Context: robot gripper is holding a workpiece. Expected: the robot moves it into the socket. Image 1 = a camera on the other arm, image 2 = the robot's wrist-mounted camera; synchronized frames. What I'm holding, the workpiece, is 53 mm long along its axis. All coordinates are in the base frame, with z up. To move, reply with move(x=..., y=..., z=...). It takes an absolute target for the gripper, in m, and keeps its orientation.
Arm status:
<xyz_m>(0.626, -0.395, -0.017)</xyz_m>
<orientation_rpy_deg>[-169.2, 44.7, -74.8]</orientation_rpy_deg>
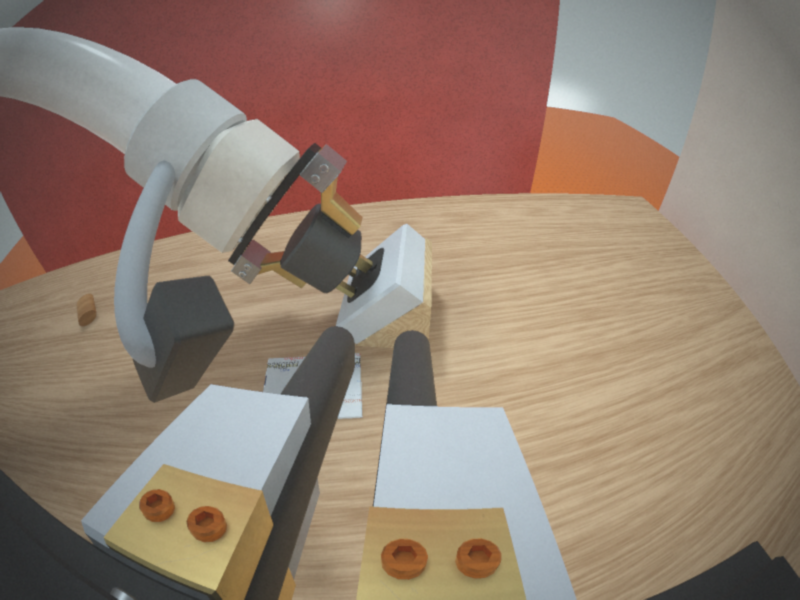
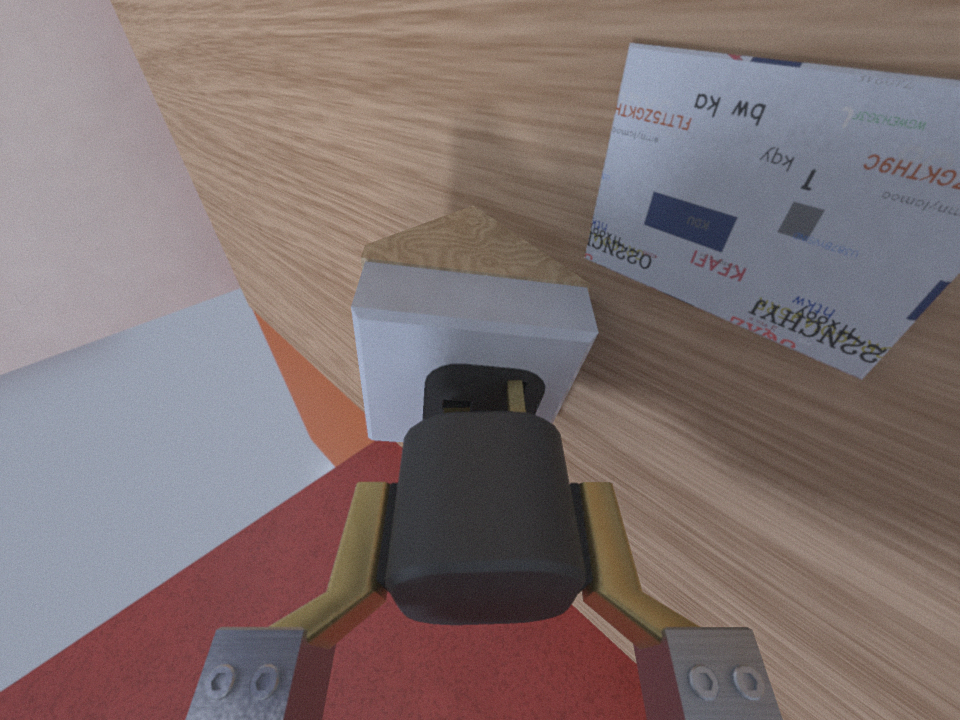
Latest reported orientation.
[-169.2, 44.7, -74.8]
